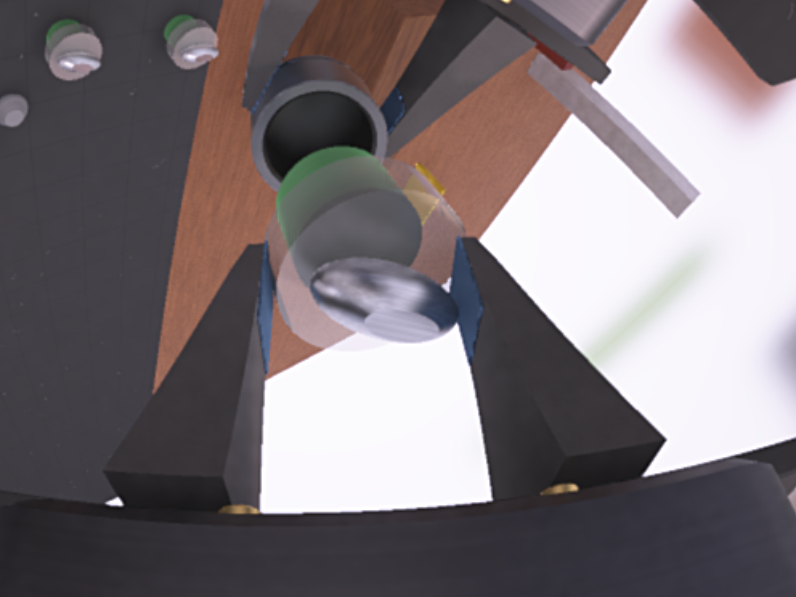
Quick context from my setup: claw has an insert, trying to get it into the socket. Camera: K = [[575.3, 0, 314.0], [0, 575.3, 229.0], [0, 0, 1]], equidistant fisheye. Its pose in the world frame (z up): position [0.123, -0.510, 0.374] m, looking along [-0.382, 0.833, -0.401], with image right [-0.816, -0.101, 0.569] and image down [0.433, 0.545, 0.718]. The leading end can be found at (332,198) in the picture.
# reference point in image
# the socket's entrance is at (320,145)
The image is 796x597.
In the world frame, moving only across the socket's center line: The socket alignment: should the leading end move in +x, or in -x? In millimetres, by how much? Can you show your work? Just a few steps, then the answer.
Move right ≈ 0.5 mm, along [-0.88, -0.28, 0.38]
Move away from the camera ≈ -3.4 mm, along [-0.07, 0.88, 0.47]
x: 0.5 × -0.88 + -3.4 × -0.07 = -0.2 mm
Final answer: -x, 0.2 mm
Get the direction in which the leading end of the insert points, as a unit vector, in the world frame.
[-0.34, 0.40, -0.85]
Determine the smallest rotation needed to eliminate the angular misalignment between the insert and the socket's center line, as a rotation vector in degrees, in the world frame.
[1, 7, 3]
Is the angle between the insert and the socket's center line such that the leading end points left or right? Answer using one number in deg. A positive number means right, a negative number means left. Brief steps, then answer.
Leading end at (332,198)
30 mm back along its center line: (374,273)
If it were straight, that would be at (353,276)
The difference has a component of 20.2 px right
At about 5.06 px/mm, that's 20.2 / 5.06 = 4.0 mm
Its rear end leans asin(4.0 / 30) = 8° that way, so its leading end points left
Final answer: -8
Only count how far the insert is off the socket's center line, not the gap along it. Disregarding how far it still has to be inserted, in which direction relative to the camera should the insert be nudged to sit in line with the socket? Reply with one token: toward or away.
toward
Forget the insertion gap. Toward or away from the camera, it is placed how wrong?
Too far away from the camera
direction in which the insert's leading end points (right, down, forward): [-0.25, -0.54, 0.80]
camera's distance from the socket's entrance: 15.5 cm
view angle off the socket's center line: 27°
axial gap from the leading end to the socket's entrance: 22.1 mm
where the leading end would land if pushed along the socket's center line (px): (321,156)
